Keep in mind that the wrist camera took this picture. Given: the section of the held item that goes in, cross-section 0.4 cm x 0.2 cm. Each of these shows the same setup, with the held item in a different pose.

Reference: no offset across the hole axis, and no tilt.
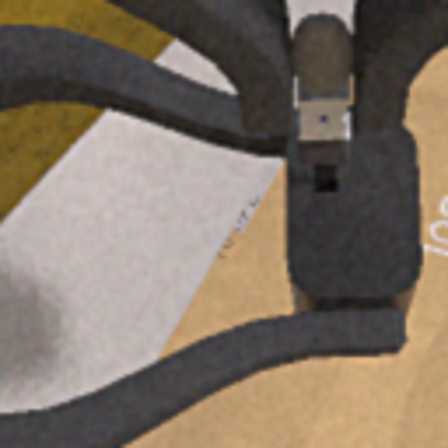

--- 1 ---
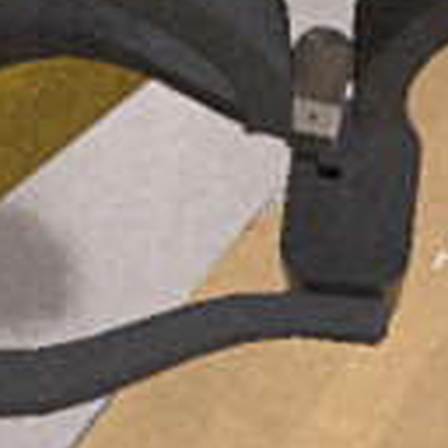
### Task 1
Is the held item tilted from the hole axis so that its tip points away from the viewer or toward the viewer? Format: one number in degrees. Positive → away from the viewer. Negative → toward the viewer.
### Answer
5

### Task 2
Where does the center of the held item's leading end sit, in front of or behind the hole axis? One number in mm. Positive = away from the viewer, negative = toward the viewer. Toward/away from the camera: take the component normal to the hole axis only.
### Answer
-1.3

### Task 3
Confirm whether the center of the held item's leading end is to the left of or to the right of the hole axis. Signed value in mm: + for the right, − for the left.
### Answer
-3.4

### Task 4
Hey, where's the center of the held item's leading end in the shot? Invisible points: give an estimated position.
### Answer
(307, 157)

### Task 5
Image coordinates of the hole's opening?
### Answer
(327, 171)

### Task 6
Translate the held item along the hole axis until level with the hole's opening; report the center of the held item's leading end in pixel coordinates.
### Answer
(308, 179)

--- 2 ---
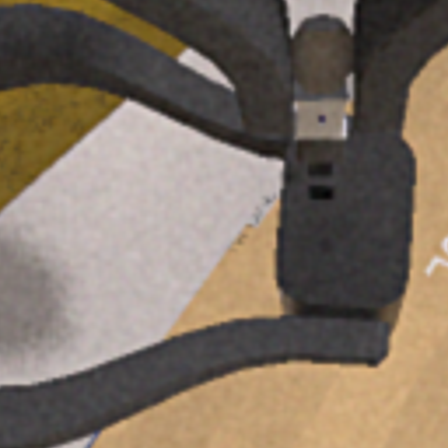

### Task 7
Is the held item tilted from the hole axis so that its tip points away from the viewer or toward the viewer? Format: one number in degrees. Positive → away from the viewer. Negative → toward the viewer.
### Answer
1

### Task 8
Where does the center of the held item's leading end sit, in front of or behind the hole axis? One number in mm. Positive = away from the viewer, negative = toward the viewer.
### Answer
1.1

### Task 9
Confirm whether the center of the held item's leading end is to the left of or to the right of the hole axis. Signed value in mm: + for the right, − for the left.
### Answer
0.0

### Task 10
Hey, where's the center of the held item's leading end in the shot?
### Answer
(319, 171)

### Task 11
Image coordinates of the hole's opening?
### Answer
(320, 192)

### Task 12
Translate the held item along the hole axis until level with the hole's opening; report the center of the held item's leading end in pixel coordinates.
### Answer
(320, 186)

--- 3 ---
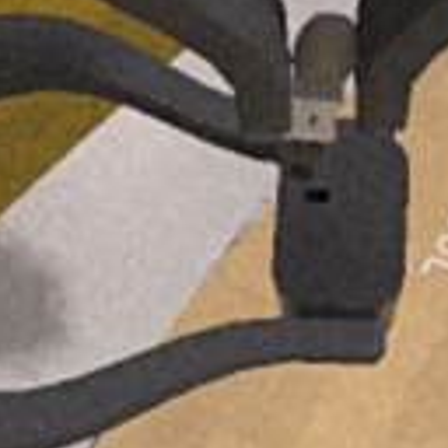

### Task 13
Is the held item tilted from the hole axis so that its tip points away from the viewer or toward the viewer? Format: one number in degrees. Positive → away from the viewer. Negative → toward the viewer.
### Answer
0

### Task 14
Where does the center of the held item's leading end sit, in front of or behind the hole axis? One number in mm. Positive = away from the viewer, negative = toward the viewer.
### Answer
0.3

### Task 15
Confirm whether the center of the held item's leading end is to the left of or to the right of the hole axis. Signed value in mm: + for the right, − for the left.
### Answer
-2.7

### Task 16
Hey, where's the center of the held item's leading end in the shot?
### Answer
(299, 174)

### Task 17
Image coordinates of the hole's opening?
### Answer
(316, 195)

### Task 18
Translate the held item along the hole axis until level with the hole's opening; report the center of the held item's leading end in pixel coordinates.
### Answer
(301, 194)

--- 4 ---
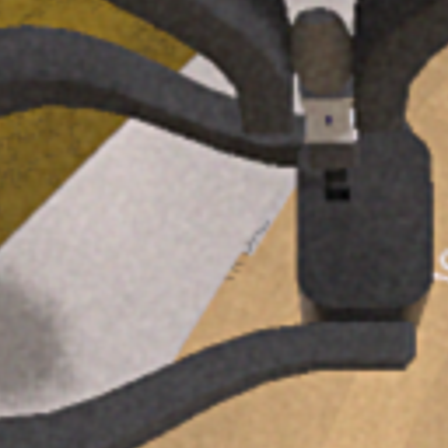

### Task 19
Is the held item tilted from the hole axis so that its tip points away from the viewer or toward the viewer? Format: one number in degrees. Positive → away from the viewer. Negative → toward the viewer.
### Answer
0

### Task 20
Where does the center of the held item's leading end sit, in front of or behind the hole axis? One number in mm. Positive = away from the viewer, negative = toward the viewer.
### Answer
1.0

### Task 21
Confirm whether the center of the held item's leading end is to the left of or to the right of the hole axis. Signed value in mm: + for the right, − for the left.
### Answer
-0.1

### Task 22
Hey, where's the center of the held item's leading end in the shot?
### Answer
(336, 179)

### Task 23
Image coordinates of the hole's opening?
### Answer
(337, 193)

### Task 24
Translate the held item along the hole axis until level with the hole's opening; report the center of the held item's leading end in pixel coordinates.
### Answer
(336, 187)

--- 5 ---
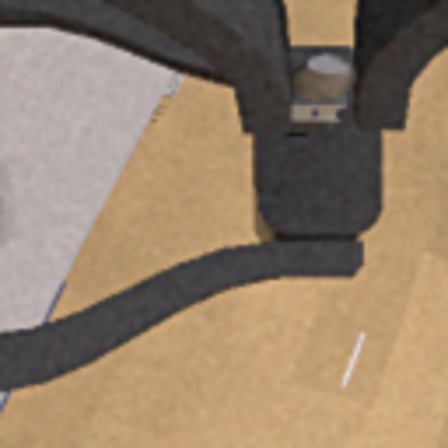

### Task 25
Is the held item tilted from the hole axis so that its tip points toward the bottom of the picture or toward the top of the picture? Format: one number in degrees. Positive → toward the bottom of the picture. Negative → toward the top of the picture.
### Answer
-3

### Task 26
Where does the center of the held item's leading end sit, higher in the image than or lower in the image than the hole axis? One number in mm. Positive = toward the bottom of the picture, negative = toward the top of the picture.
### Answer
3.6

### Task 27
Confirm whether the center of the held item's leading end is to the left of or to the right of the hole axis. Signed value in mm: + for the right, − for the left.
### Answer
0.3

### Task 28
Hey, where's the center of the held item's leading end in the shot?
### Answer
(303, 127)

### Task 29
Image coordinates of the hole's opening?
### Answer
(295, 129)

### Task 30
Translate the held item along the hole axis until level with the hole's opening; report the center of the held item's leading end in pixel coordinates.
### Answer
(296, 148)

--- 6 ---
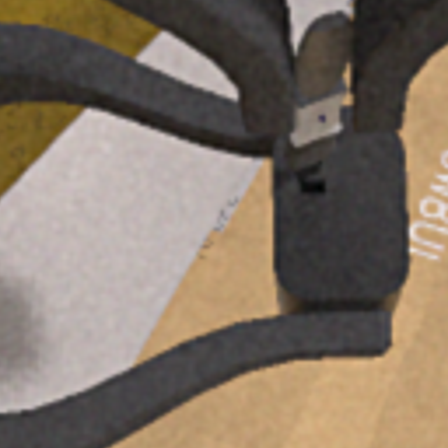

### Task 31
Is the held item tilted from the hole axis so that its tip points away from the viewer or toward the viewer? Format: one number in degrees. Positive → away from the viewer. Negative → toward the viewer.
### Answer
0

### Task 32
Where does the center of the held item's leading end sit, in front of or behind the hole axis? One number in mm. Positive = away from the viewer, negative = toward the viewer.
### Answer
0.5

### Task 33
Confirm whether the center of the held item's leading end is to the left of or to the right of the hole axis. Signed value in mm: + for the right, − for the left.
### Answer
-1.1

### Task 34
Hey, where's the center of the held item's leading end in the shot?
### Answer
(306, 173)

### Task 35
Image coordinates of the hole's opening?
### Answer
(312, 186)

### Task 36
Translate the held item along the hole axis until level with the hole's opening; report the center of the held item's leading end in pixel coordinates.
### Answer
(306, 184)

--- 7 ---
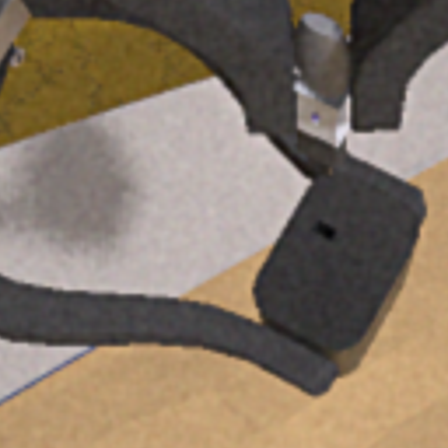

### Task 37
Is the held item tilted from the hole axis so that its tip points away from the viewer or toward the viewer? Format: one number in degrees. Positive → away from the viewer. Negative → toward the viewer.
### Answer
1

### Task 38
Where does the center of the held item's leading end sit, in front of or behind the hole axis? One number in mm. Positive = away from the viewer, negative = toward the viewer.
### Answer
3.6

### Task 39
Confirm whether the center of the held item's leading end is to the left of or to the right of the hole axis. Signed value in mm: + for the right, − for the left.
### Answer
-0.4

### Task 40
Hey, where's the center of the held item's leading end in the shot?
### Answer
(321, 169)

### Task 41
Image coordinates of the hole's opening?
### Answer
(324, 229)

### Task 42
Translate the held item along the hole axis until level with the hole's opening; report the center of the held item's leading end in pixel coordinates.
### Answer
(322, 211)
